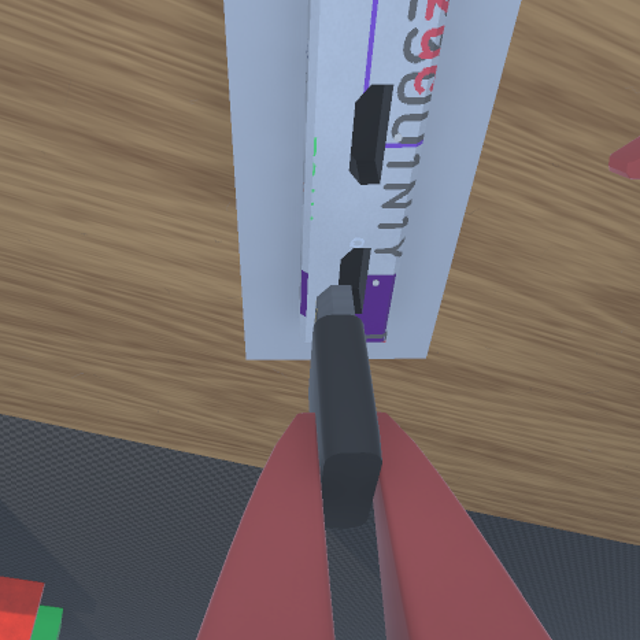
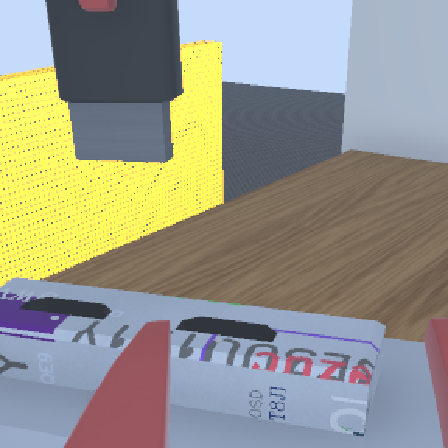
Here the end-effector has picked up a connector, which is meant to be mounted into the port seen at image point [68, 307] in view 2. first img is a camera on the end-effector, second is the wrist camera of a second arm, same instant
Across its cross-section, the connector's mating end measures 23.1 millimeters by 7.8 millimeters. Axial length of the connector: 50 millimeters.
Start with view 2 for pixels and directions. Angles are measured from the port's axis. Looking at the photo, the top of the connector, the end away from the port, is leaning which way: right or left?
left
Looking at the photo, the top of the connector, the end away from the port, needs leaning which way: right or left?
right
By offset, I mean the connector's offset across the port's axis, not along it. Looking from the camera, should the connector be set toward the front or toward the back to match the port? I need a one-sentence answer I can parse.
It should be set toward the front.
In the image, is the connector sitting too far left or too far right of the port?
Right
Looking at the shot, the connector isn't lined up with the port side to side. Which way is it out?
Right
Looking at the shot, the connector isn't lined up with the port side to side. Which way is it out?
Right
